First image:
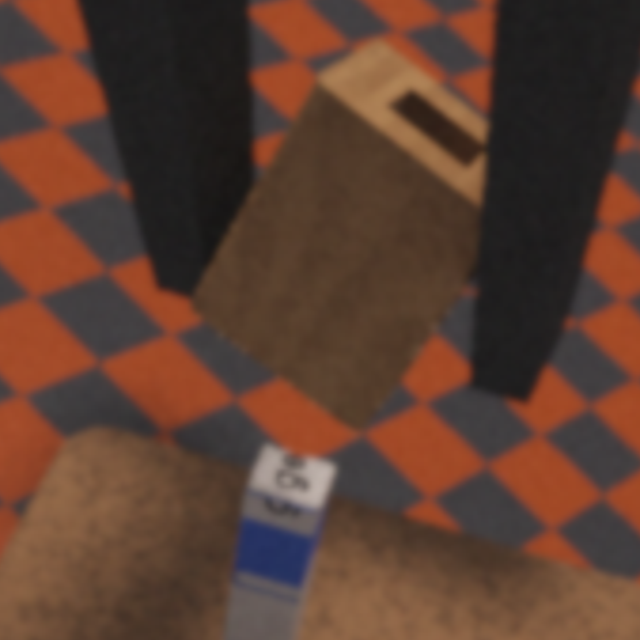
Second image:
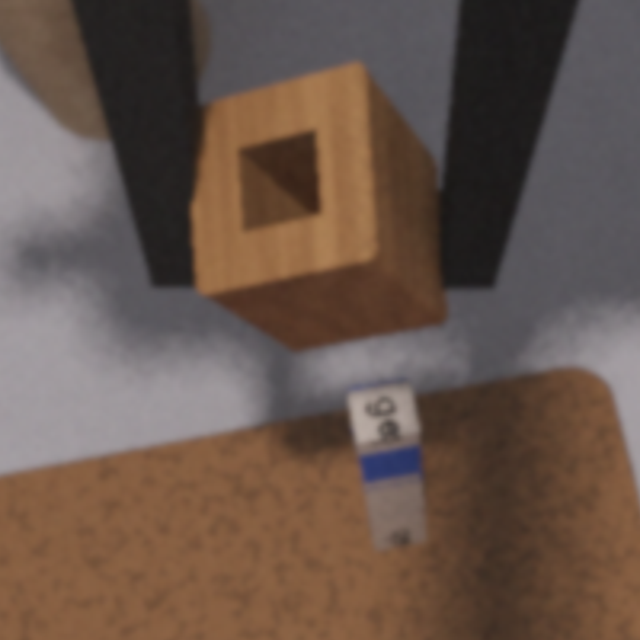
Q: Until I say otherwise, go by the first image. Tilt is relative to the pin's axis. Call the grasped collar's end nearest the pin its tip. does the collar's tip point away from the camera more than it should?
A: no
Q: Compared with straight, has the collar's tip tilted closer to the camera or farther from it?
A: Closer to the camera.
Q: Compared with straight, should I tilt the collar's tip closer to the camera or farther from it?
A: Farther from the camera.
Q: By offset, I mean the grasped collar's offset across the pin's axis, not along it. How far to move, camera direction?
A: 6 mm away from the camera.
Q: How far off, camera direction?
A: 6 mm too close to the camera.
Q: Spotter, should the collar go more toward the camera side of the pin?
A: No
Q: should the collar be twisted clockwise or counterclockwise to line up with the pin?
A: counterclockwise
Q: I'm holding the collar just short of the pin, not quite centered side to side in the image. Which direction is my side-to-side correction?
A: Rightward.
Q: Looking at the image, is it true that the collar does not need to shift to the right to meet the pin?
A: No
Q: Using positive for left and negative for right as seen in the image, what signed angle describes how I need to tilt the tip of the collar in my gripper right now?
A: -21°
